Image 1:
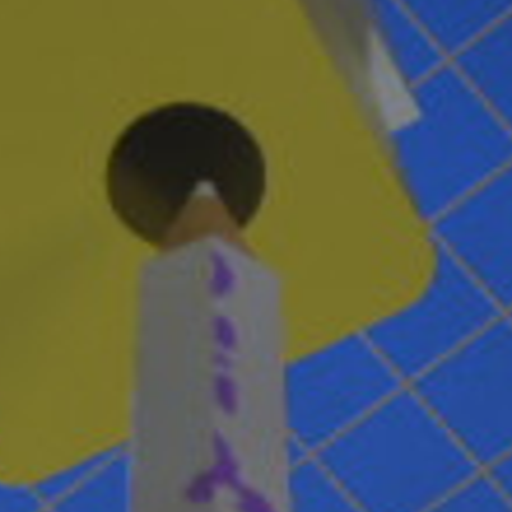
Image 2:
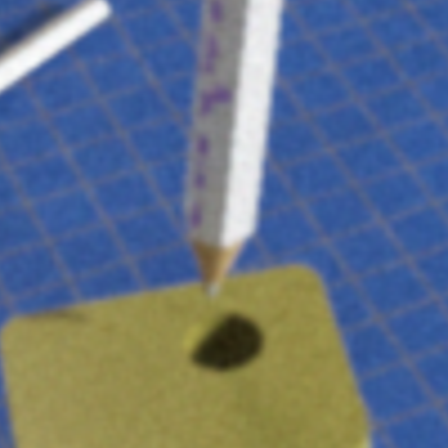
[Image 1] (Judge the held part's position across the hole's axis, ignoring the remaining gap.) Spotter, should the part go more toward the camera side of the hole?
No
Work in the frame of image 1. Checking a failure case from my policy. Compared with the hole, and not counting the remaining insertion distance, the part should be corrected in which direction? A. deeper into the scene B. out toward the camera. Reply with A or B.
A
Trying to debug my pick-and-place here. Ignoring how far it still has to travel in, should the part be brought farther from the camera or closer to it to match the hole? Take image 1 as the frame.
Farther
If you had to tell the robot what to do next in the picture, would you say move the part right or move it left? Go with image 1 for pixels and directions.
I'd say move it left.
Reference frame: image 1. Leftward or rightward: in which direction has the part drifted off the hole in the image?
Rightward
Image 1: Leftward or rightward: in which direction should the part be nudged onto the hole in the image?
Leftward
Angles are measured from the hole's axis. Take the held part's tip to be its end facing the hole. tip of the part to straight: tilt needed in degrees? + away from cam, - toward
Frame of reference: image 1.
+7°
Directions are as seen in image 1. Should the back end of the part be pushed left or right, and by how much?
Right, 4°
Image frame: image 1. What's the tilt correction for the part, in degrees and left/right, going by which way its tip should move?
4° left
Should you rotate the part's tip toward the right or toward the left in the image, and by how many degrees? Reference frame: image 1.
Toward the left, 4°
